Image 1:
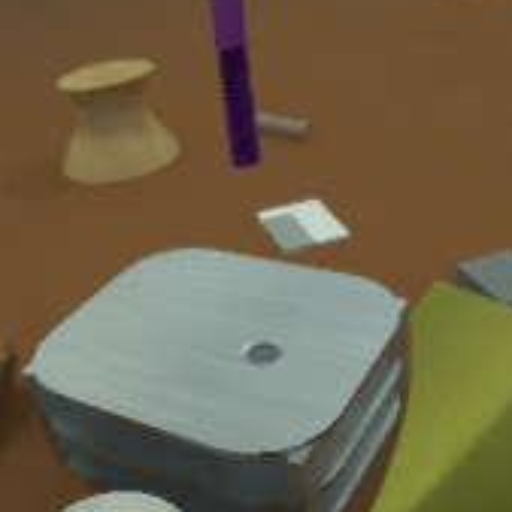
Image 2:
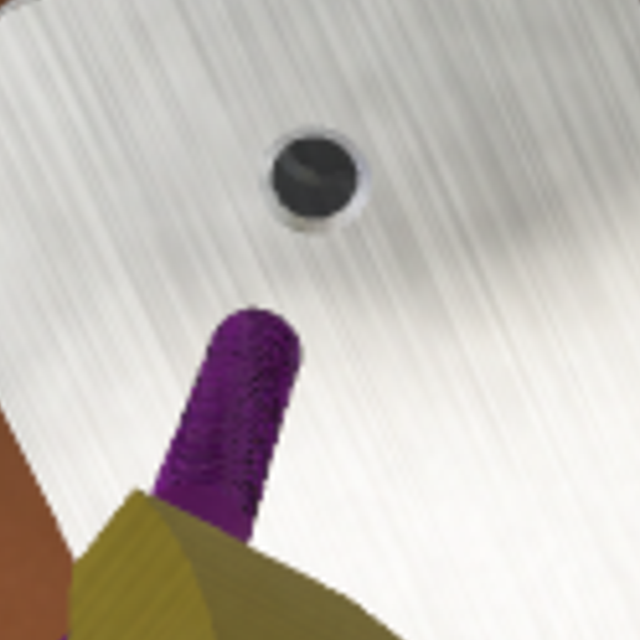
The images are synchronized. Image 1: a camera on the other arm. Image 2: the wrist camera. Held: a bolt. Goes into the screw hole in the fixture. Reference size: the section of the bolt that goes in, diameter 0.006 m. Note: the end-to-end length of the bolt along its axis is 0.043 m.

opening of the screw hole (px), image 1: (263, 350)
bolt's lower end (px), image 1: (246, 163)
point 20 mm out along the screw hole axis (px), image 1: (252, 272)
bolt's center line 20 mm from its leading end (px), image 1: (233, 58)
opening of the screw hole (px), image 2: (313, 181)
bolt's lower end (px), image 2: (256, 347)
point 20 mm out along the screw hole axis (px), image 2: (295, 254)
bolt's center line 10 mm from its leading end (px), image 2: (232, 420)
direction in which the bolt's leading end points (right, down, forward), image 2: [0.29, -0.37, 0.88]
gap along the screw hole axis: 44.5 mm
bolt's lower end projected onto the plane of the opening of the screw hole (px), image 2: (306, 160)
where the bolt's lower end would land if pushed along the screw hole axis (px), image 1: (270, 353)
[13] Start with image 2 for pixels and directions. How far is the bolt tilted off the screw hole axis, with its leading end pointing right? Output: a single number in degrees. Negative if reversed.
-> +2
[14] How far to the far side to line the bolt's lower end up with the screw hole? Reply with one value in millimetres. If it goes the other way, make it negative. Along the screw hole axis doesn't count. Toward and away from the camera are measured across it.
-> +1.7
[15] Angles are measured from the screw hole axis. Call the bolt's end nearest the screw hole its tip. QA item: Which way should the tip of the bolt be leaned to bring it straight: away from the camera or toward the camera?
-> The tip should be leaned 5° away from the camera.
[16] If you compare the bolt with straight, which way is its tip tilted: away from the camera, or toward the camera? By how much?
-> Toward the camera, 5 degrees
